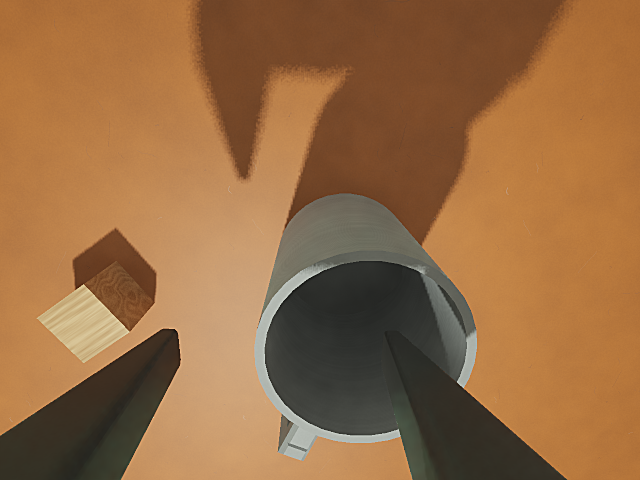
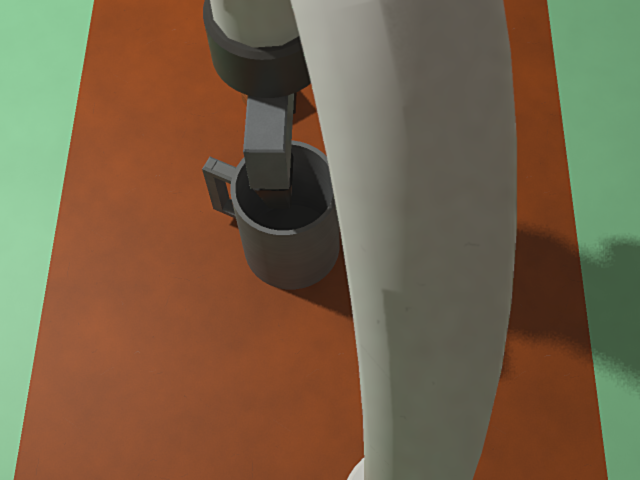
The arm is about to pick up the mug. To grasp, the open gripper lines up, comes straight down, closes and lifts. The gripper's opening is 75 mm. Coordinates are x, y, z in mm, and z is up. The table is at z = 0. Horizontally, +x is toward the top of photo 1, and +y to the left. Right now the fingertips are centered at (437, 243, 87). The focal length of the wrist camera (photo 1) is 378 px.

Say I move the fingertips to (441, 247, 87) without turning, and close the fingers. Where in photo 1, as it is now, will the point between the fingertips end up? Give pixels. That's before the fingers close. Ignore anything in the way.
(271, 335)

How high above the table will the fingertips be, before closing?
87 mm

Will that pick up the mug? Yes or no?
Yes

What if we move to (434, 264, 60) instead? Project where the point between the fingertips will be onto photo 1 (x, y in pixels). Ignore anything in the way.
(237, 317)

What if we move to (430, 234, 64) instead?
(305, 330)
